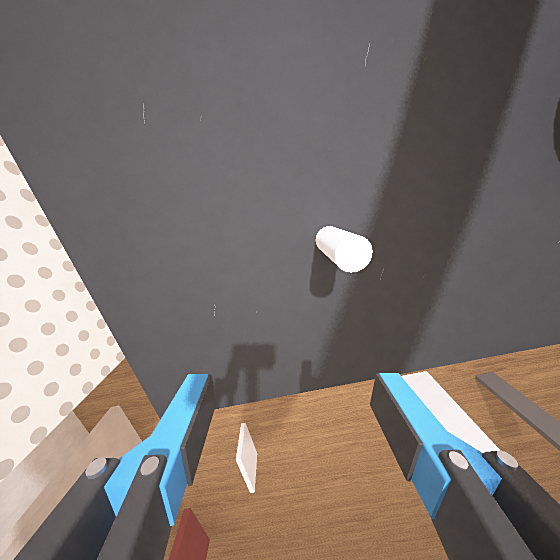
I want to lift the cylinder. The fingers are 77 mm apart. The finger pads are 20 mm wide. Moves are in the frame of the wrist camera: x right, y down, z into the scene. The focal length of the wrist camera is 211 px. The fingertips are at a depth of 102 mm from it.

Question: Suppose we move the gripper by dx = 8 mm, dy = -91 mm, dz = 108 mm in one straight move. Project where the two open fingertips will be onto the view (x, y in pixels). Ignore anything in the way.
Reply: (256, 241) and (333, 242)

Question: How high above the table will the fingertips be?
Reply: 29 mm

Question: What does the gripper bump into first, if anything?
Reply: The cylinder

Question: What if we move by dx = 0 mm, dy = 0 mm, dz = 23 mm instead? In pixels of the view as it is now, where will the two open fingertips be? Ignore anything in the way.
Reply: (226, 370) and (355, 369)

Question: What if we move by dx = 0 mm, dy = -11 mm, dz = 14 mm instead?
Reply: (221, 357) and (361, 356)
